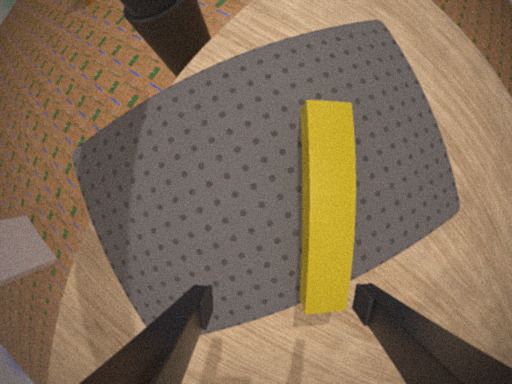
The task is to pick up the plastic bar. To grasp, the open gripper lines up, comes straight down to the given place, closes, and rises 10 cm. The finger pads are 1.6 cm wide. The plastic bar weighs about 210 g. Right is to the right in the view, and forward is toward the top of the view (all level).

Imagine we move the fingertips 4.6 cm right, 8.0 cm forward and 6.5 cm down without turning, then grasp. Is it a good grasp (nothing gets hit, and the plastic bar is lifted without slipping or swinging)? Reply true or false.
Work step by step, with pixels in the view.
Open fingertips: [288, 158] and [378, 162]
Their height above the table: 3.3 cm
Way in: clear.
Between the pads: nothing. They close 0.2 cm short of it.
Answer: false

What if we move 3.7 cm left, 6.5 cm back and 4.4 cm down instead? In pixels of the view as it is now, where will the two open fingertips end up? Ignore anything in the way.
[186, 332] and [279, 338]

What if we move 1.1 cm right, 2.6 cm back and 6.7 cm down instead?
[243, 286] and [333, 285]
